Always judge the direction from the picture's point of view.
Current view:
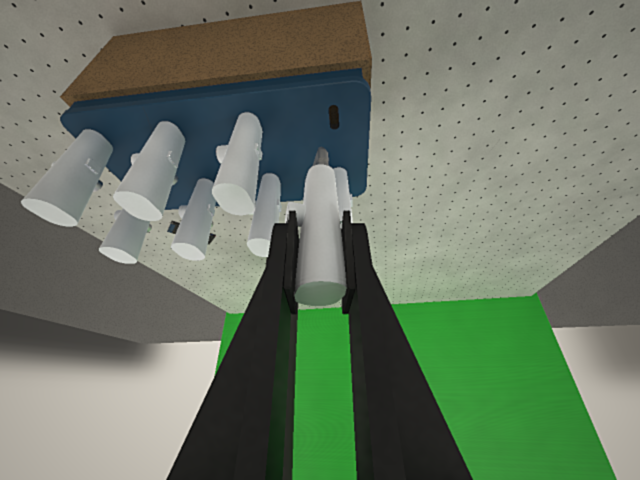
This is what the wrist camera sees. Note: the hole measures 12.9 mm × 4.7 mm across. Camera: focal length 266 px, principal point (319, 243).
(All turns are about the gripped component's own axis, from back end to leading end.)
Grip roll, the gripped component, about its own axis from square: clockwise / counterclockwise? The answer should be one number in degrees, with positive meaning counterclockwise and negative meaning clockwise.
-15
